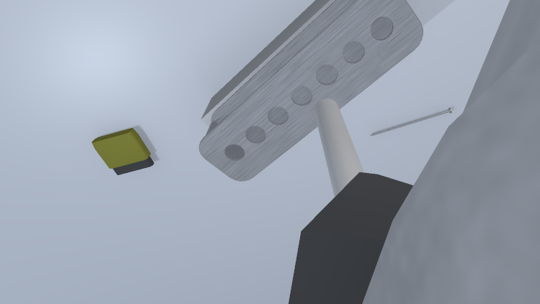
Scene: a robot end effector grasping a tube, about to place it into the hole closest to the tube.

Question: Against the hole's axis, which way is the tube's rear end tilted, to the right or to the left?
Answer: right
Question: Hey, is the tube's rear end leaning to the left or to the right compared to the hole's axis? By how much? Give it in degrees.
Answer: right, 2°
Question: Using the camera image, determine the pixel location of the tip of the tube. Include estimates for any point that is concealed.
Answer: [326, 108]
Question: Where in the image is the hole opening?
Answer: [326, 74]
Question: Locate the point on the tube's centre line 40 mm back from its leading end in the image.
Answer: [344, 167]
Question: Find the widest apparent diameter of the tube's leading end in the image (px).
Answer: 22 px
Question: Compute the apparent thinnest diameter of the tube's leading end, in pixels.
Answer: 19 px
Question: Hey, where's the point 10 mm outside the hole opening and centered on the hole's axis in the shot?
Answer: [328, 82]
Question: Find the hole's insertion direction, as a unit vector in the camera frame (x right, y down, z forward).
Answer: [-0.07, -0.51, 0.86]
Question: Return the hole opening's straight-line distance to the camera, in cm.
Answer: 16.8 cm
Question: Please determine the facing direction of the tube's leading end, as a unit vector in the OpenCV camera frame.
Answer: [-0.11, -0.50, 0.86]
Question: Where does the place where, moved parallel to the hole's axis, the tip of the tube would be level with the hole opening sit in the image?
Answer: [318, 74]
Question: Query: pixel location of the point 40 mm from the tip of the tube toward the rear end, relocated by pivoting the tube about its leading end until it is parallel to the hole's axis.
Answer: [339, 168]
